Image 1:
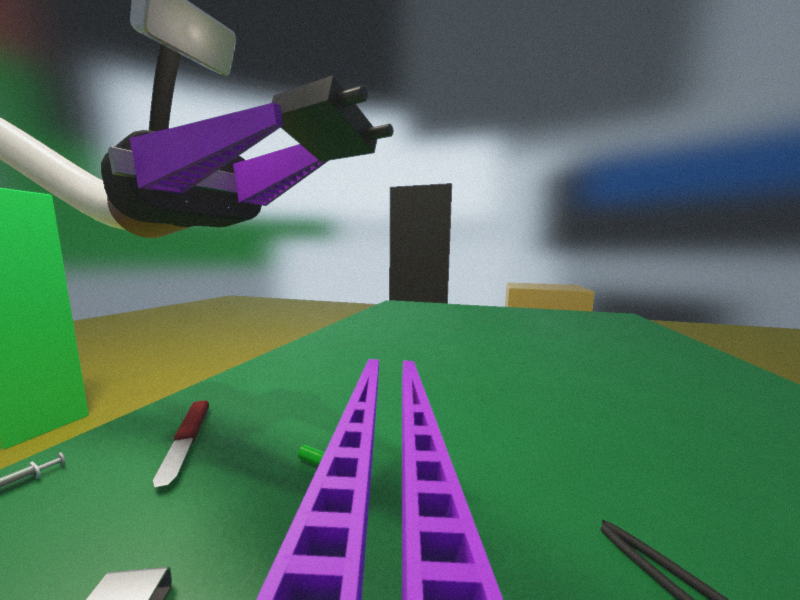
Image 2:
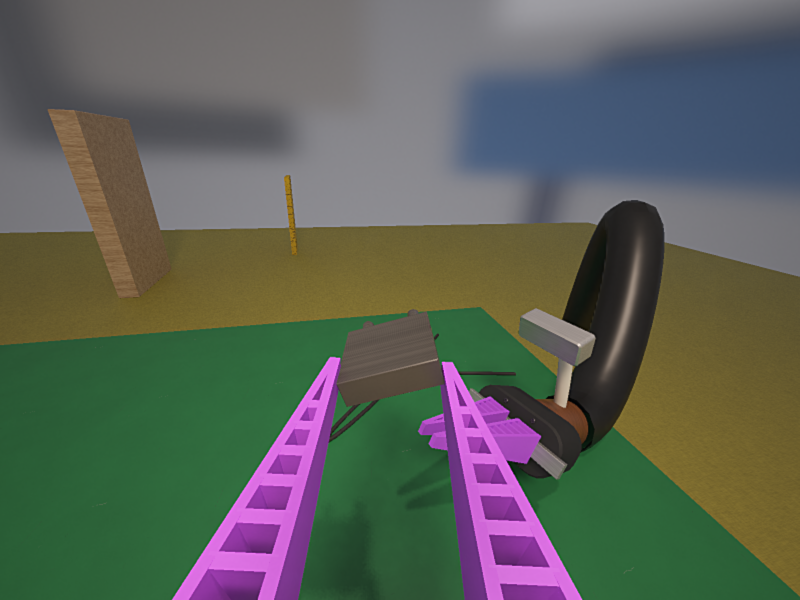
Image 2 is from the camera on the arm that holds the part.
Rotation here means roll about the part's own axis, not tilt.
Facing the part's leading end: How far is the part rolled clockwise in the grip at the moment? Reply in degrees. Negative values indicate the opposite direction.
18
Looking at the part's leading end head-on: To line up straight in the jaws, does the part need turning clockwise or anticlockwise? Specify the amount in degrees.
18° anticlockwise
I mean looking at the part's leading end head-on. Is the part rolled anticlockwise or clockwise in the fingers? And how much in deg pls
18° clockwise
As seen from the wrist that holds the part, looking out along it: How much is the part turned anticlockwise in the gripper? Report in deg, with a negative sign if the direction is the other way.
18
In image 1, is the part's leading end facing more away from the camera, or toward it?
toward
